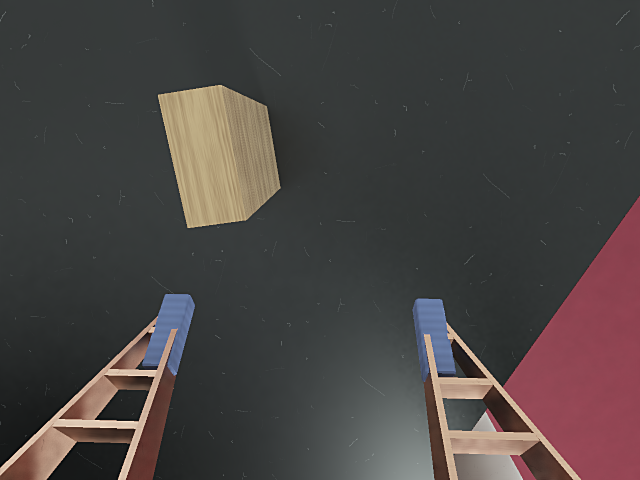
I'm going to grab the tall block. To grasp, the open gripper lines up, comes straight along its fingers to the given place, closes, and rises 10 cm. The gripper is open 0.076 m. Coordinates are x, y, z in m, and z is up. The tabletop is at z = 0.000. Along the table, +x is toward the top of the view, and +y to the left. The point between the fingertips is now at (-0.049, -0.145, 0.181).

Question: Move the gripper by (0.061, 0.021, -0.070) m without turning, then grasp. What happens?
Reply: A finger hits the tall block on the way in.

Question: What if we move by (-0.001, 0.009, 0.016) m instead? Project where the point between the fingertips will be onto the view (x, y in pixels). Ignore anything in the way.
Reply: (270, 326)

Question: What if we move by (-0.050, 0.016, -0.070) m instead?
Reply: (282, 337)
